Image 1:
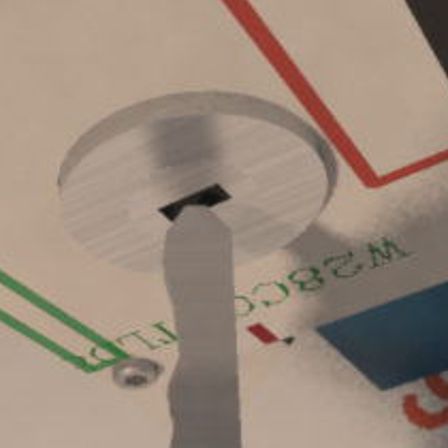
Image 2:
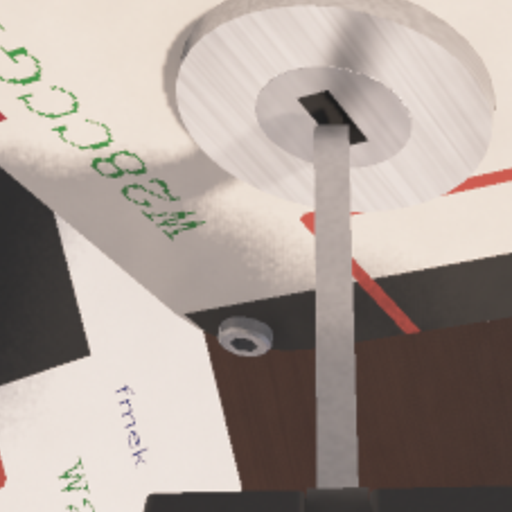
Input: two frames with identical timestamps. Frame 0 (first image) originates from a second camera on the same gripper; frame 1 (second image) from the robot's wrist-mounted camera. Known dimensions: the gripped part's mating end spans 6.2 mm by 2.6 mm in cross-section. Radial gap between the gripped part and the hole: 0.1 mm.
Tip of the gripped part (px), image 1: [196, 215]
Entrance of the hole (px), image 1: [194, 203]
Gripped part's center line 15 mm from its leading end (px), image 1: [199, 348]
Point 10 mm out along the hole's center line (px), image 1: [206, 297]
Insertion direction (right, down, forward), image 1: [-0.11, -0.92, 0.37]
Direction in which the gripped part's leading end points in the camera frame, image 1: [-0.03, -0.86, 0.51]
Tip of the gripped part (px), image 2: [331, 133]
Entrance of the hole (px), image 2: [333, 119]
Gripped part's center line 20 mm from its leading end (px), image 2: [335, 351]
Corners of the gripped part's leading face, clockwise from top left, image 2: [314, 125], [348, 125], [348, 141], [314, 142]
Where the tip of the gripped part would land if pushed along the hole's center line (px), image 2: [333, 119]
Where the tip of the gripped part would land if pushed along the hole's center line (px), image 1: [194, 203]
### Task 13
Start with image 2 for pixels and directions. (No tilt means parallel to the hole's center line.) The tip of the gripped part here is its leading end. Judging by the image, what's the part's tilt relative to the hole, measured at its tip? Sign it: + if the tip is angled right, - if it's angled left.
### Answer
-8°
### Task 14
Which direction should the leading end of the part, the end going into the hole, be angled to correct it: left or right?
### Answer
right
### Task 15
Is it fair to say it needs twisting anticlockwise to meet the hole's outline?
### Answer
Yes
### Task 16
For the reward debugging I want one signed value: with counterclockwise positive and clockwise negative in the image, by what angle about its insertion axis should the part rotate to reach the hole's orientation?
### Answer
29°
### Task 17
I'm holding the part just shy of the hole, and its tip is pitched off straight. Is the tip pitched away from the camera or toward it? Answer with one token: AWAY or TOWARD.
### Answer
AWAY
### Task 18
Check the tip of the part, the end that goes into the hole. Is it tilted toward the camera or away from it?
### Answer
Away from it
